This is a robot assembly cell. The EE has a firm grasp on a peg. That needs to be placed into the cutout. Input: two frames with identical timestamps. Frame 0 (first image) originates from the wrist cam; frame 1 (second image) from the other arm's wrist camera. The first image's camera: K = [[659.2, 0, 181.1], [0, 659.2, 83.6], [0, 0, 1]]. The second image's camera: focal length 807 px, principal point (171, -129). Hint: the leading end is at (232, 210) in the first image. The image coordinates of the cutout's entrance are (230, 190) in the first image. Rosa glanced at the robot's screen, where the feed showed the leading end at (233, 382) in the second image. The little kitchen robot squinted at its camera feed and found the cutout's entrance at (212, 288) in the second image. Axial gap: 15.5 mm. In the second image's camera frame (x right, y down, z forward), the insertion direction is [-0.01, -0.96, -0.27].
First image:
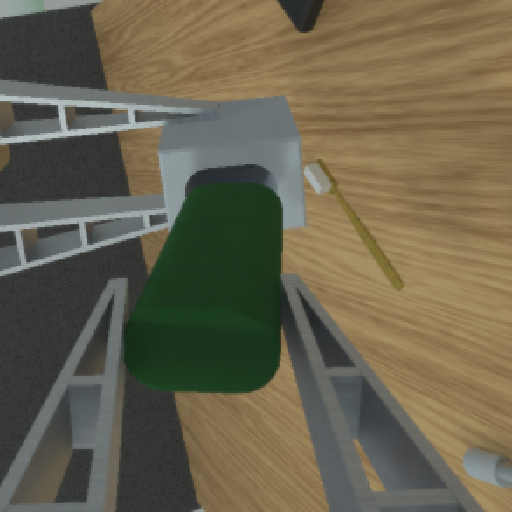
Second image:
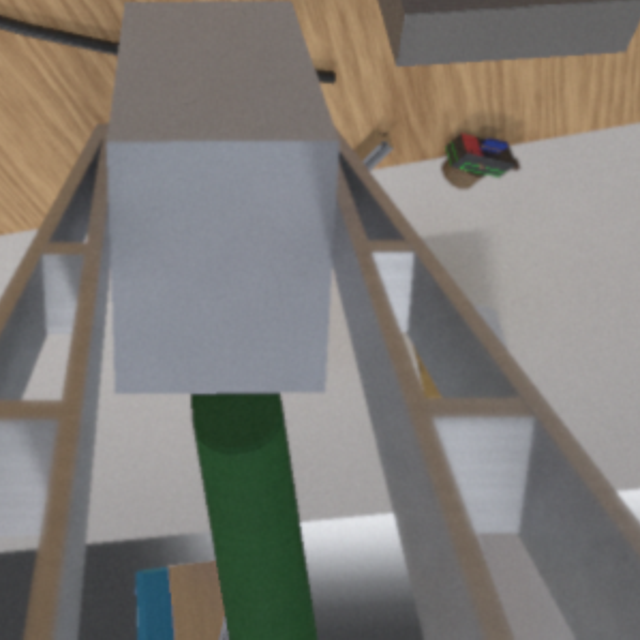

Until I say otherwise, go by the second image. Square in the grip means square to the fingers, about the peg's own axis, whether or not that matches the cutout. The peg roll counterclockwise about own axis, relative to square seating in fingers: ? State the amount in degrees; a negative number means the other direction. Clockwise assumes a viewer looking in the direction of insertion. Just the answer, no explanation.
+3
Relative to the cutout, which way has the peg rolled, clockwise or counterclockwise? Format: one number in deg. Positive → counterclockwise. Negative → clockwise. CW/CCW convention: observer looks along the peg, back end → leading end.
-2
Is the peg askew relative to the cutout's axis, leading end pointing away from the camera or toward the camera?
away
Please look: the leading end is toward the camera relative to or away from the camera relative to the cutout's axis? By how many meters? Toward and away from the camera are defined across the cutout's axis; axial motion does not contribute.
0.0003 m away
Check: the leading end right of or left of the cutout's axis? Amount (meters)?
0.0029 m right
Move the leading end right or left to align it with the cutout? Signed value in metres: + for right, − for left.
-0.0029
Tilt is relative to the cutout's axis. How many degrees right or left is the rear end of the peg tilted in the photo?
9° right.
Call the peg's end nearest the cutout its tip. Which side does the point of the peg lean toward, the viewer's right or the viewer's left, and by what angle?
The viewer's left, 9°
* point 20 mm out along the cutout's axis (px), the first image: (234, 233)
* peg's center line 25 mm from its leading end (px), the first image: (221, 258)
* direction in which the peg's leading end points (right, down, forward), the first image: [0.16, -0.15, 0.98]
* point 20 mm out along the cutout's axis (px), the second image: (211, 409)
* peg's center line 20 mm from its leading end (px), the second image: (253, 508)
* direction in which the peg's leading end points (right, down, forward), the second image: [-0.15, -0.98, -0.16]
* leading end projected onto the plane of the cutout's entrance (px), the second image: (234, 287)
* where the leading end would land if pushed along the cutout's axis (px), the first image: (230, 179)
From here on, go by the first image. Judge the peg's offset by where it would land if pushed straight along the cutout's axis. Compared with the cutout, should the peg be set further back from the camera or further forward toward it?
Further back
